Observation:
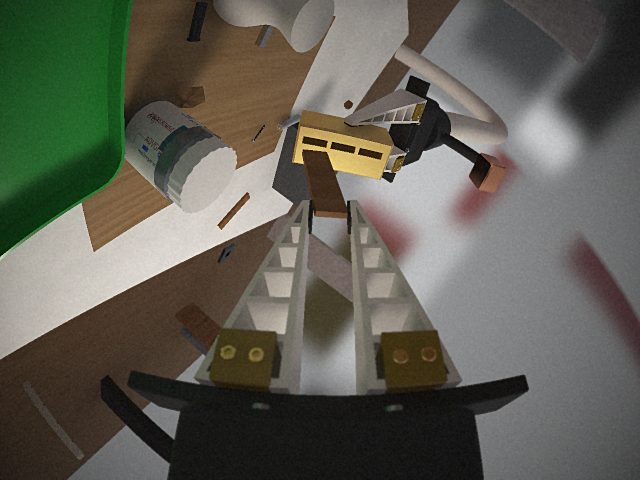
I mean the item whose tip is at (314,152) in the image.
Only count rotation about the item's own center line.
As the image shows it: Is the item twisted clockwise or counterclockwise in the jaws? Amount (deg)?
13 deg clockwise

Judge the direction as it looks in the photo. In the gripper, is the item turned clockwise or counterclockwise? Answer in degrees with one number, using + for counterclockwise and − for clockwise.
-13

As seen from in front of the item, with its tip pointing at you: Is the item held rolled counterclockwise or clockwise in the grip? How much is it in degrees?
13 deg counterclockwise

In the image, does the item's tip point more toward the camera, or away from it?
Away
